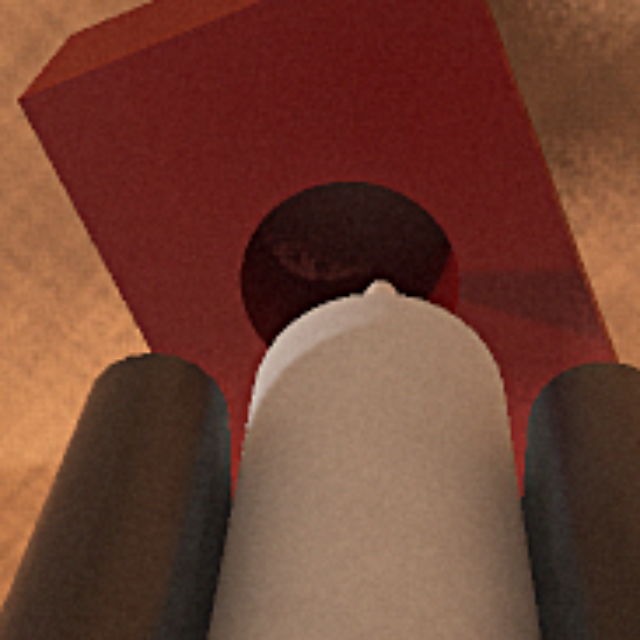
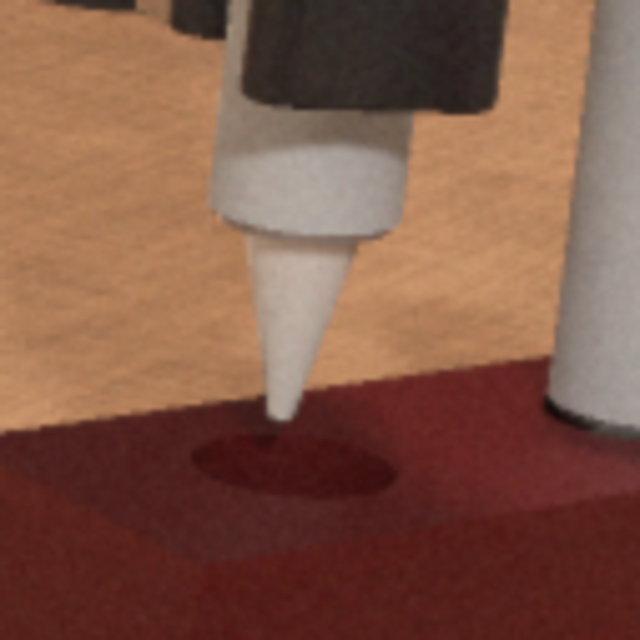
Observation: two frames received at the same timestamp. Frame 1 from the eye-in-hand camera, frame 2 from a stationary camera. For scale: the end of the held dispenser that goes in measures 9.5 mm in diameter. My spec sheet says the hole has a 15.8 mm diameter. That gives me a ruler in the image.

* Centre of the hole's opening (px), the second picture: (294, 465)
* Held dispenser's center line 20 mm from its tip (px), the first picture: (378, 439)
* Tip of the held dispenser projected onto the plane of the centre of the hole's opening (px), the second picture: (276, 456)
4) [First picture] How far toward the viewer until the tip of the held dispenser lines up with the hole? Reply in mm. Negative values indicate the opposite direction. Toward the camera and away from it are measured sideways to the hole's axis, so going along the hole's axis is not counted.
-0.9
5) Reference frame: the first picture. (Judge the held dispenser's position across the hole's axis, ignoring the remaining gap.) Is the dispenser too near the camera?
Yes
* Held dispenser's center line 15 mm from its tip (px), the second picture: (303, 226)
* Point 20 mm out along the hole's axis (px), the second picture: (324, 212)
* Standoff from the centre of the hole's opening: 3.3 mm
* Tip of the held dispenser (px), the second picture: (280, 415)
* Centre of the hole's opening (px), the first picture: (349, 284)
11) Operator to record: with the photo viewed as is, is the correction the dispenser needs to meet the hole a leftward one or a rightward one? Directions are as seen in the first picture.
Leftward
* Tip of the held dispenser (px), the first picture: (380, 293)
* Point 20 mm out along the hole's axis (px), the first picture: (340, 423)
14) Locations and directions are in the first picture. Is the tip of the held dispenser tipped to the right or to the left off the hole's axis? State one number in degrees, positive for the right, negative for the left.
0
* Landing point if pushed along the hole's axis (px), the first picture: (381, 274)
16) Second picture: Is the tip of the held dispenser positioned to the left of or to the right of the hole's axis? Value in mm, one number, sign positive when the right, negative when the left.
-1.5
